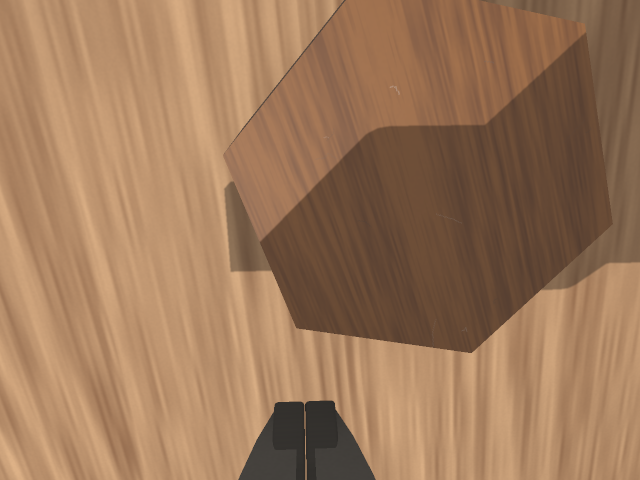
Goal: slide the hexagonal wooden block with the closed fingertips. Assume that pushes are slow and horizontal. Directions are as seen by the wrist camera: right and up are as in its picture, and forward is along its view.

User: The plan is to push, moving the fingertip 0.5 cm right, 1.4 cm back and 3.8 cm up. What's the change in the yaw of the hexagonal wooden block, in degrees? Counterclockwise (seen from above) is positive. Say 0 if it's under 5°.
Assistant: -10
